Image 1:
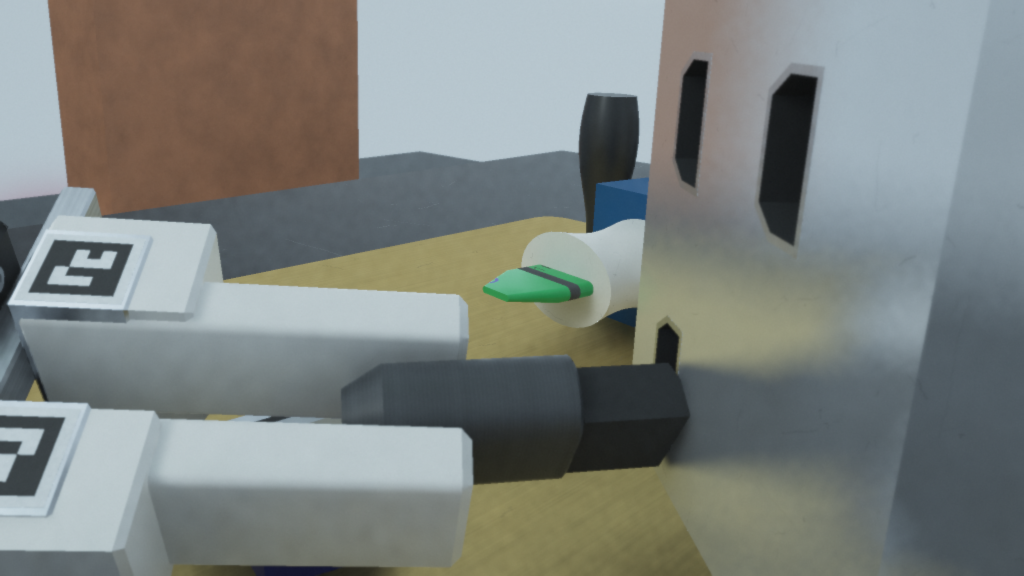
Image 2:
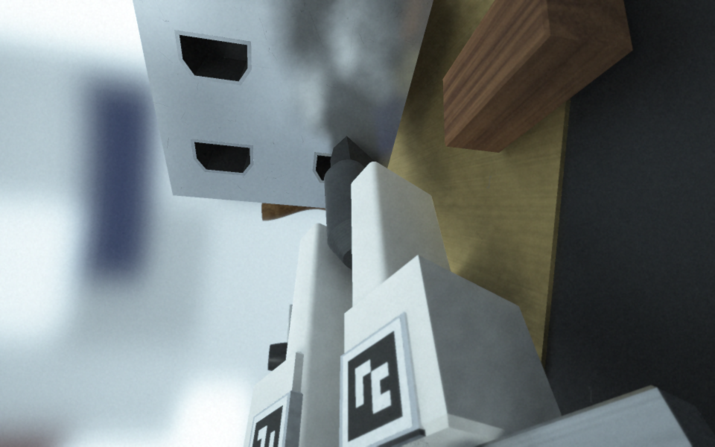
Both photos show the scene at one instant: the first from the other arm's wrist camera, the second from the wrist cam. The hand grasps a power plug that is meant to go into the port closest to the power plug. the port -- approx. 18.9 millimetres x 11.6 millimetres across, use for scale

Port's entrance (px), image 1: (664, 376)
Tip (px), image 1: (666, 411)
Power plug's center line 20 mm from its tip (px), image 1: (549, 419)
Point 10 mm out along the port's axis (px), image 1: (606, 377)
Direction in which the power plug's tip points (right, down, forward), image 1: [0.98, -0.03, 0.18]
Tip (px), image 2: (353, 160)
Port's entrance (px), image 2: (340, 170)
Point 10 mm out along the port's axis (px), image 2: (341, 186)
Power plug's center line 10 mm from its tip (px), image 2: (355, 175)
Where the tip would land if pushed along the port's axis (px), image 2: (353, 159)
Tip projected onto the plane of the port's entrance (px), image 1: (670, 411)
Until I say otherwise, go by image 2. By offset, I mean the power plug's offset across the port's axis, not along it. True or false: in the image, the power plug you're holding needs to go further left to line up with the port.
True
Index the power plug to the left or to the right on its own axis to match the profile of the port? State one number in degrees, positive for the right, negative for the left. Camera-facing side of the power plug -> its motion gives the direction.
-37
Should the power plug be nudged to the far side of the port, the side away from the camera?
Yes
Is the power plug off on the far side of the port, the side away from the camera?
No
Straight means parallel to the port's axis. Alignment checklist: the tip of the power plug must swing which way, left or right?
right
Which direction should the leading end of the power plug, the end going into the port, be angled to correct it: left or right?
right
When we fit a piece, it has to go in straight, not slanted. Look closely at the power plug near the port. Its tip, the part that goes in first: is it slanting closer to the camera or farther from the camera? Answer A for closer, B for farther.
B
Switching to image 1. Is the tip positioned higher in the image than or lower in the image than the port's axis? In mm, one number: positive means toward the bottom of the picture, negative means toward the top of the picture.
+5.9
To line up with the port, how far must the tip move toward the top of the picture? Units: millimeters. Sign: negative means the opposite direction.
+5.9
